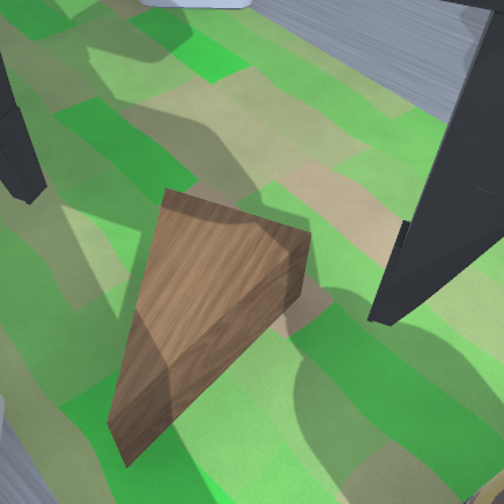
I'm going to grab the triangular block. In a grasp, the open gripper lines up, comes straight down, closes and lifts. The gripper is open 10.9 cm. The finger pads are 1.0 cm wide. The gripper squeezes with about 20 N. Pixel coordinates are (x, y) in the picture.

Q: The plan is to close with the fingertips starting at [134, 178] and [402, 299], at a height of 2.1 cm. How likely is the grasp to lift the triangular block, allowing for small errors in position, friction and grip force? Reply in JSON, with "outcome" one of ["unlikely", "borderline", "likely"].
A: {"outcome": "borderline"}
